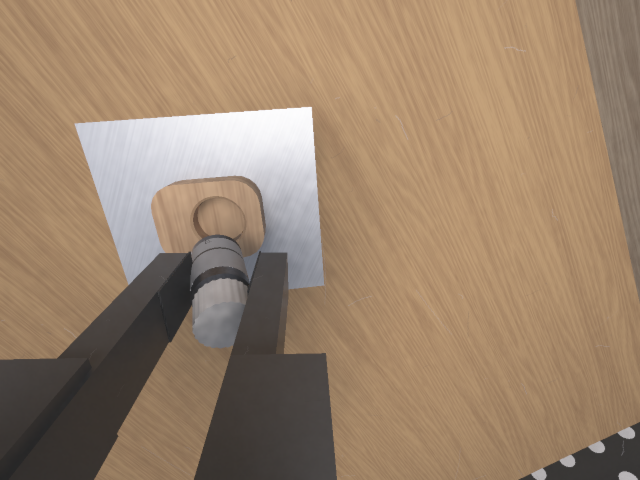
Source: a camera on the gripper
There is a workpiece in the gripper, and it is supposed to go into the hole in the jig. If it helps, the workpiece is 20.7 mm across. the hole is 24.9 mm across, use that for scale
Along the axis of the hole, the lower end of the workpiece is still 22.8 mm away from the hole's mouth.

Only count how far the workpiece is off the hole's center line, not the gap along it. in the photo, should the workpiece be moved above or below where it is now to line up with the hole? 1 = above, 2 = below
1
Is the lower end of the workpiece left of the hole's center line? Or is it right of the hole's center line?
right
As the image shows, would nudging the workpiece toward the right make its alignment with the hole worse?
Yes
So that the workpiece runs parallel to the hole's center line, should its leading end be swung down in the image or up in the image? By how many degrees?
down, 10 degrees
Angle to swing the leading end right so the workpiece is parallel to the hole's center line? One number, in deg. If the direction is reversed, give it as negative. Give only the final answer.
14
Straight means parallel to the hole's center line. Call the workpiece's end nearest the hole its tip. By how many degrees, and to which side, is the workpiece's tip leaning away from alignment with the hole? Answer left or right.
14 degrees, left
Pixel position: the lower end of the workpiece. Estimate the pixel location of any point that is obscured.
(216, 253)
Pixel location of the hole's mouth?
(218, 223)
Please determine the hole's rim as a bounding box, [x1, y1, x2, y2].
[192, 198, 244, 246]
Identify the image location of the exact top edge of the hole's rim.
(215, 198)
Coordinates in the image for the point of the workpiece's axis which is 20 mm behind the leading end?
(220, 280)
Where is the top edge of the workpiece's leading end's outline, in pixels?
(214, 236)
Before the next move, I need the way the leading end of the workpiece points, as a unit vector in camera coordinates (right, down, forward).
[-0.34, -0.49, 0.80]
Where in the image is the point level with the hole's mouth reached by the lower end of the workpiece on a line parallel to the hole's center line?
(226, 235)
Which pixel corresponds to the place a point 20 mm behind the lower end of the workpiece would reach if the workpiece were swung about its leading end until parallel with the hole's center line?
(204, 274)
